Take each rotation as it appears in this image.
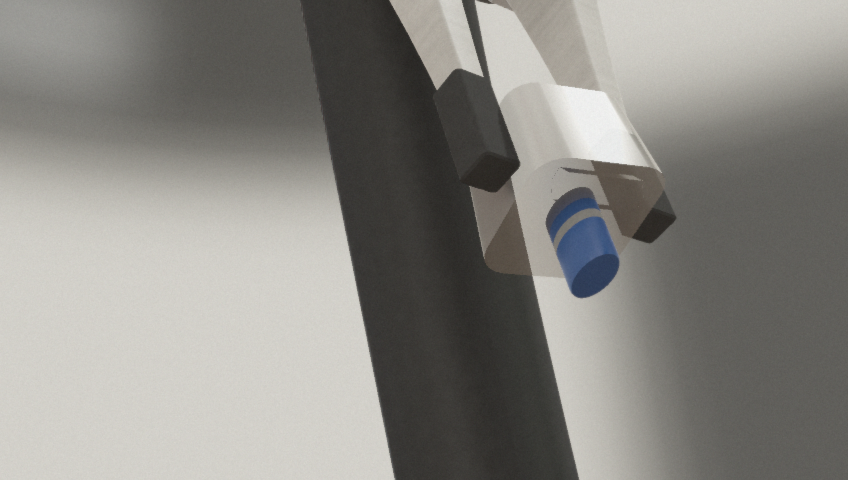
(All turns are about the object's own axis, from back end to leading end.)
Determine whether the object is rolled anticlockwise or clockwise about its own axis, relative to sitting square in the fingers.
Anticlockwise
